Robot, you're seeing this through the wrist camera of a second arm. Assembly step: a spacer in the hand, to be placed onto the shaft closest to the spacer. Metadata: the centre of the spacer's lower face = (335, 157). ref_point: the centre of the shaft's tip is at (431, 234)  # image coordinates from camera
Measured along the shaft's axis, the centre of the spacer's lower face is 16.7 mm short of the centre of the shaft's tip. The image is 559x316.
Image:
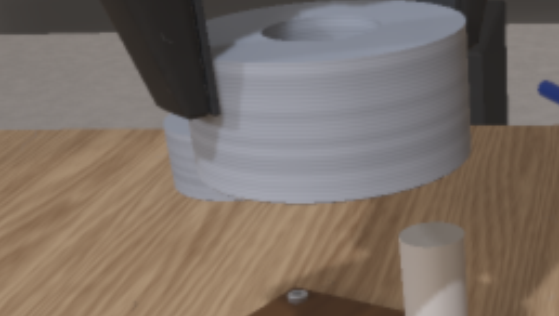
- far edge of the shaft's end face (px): (429, 222)
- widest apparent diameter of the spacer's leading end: 273 px
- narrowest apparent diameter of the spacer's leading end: 84 px
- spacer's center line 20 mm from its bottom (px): (321, 28)
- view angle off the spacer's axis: 73°
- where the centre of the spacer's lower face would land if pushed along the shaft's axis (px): (345, 253)
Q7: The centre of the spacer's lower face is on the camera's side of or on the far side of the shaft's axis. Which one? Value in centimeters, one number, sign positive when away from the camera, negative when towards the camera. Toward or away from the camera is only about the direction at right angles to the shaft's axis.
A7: -0.53
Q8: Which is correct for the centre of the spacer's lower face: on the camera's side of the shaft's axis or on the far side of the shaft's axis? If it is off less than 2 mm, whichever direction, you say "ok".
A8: camera's side
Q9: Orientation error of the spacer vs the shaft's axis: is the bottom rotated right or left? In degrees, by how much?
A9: 0°
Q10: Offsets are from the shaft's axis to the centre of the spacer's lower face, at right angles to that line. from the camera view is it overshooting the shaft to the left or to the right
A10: to the left
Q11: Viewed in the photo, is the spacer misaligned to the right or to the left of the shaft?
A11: Left
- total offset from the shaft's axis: 1.59 cm
